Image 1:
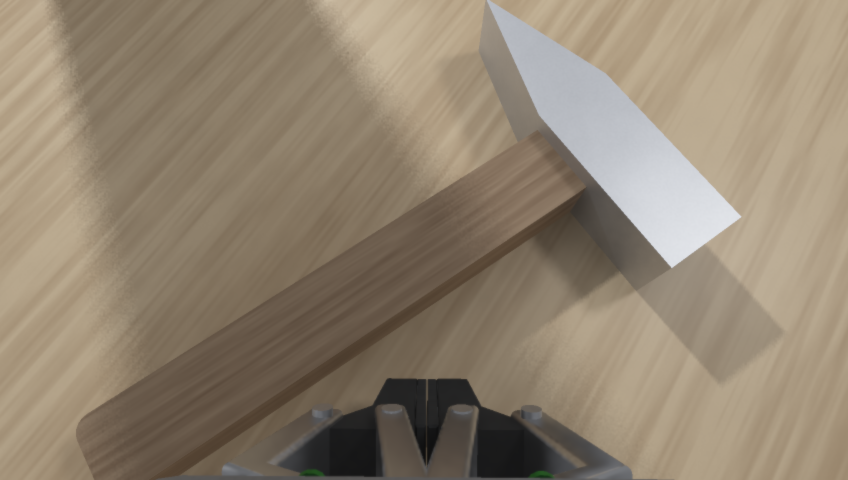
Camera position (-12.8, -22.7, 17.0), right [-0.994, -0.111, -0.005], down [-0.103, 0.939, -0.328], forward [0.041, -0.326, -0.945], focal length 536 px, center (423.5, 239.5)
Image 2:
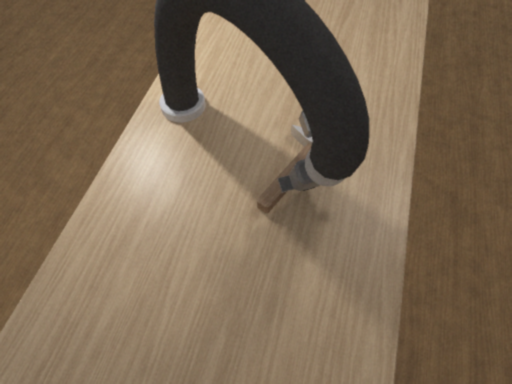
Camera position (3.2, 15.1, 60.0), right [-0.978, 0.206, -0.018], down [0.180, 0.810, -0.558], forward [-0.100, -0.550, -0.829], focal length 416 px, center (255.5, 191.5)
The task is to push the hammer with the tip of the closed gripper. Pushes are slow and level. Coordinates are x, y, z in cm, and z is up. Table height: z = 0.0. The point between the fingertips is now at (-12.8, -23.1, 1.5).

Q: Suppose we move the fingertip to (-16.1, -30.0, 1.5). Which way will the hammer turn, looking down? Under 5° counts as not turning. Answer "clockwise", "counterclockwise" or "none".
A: clockwise

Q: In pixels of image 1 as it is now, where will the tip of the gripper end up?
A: (556, 192)
